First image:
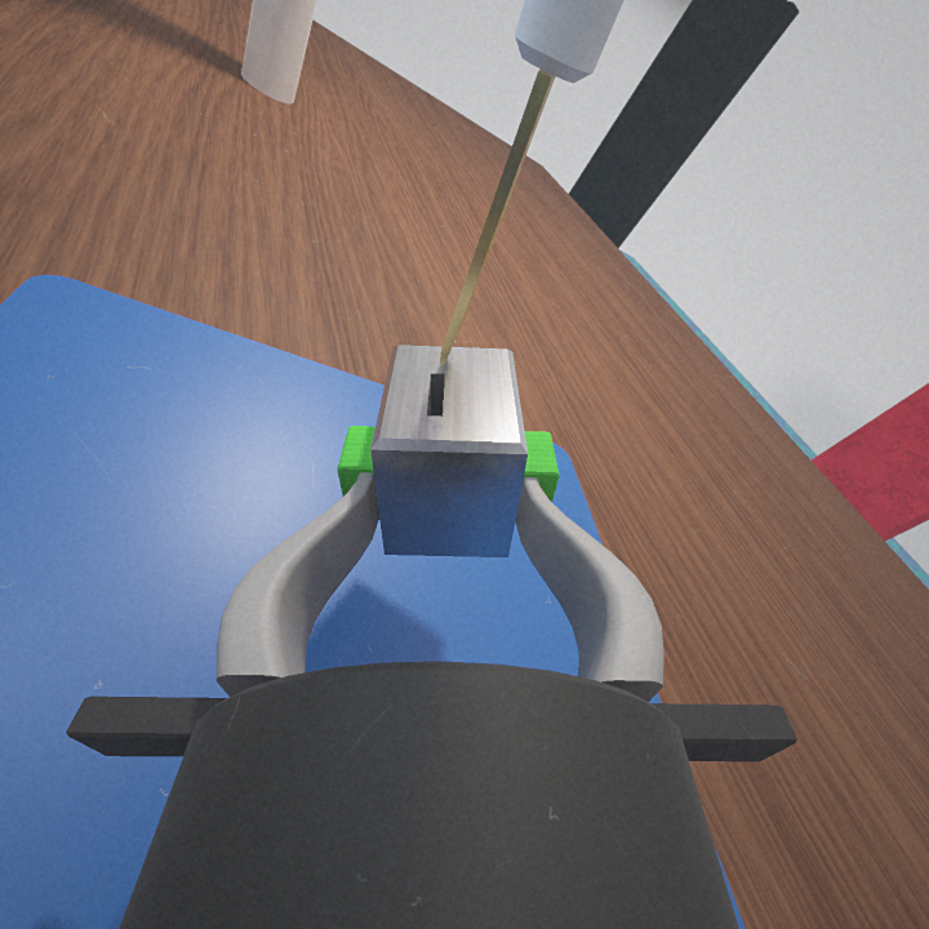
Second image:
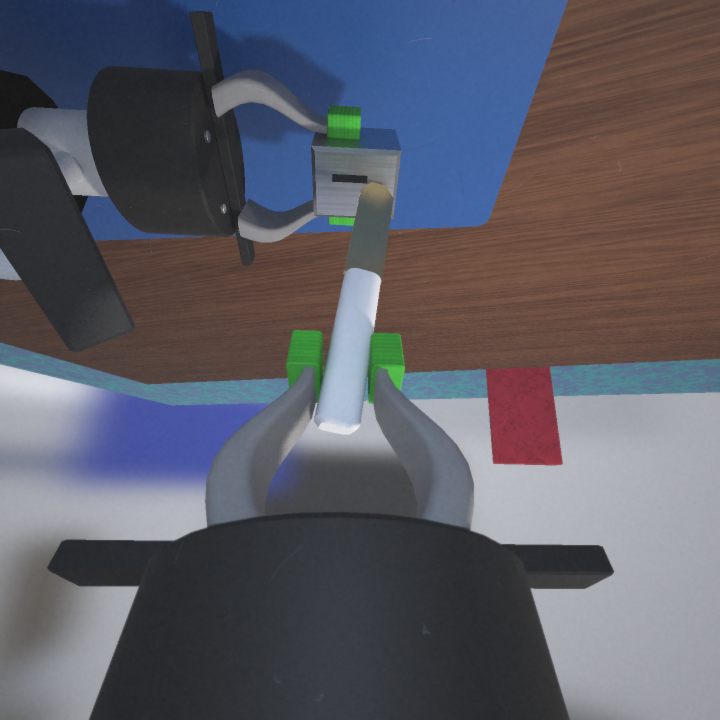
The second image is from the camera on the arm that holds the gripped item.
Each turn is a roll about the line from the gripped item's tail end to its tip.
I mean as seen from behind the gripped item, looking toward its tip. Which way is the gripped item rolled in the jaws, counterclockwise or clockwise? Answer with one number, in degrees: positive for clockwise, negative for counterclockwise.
11
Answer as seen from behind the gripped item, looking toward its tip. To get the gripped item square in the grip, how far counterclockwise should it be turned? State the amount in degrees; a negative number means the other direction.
11
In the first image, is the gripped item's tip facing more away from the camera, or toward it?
Away
